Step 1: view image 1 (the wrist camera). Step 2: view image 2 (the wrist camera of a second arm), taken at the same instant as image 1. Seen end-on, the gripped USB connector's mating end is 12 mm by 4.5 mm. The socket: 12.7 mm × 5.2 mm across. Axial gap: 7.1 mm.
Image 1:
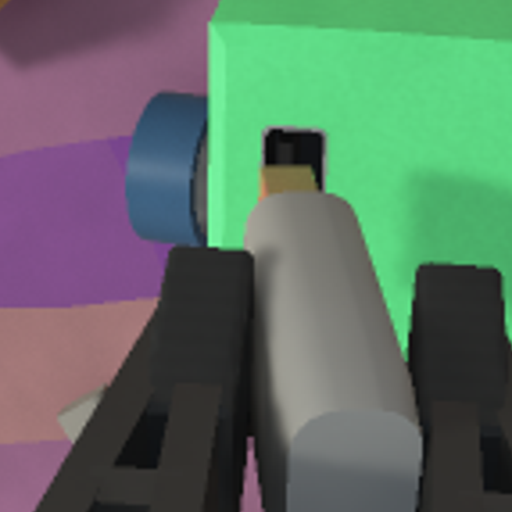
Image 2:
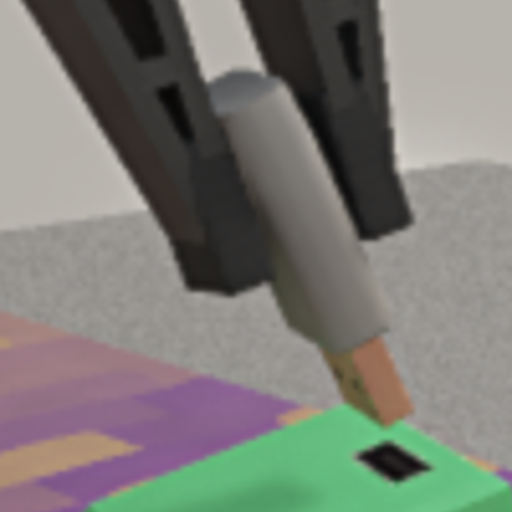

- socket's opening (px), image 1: (292, 194)
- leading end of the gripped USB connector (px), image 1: (282, 228)
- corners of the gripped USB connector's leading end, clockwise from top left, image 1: (259, 165), (312, 165), (304, 288), (254, 288)
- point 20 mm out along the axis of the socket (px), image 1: (272, 294)
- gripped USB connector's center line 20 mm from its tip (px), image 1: (308, 340)
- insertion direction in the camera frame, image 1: [0.06, -0.59, 0.81]
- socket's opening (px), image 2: (391, 462)
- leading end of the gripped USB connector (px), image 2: (380, 408)
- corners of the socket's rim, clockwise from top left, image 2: (351, 455), (388, 440), (433, 468), (395, 484)
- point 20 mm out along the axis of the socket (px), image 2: (354, 311)
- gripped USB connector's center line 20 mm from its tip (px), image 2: (314, 267)
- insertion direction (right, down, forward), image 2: [0.23, 0.90, 0.36]
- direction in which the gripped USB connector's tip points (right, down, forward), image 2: [0.39, 0.82, 0.42]
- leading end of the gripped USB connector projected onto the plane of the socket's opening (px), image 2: (393, 460)
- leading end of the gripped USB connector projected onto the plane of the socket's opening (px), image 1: (289, 195)
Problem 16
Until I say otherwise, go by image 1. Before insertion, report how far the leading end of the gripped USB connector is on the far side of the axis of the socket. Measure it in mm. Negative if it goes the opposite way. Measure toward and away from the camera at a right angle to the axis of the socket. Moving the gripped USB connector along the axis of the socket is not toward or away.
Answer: 0.1
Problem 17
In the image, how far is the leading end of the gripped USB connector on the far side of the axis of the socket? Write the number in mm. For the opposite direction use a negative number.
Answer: 0.1
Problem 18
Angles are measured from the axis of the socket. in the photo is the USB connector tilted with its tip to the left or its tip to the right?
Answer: left
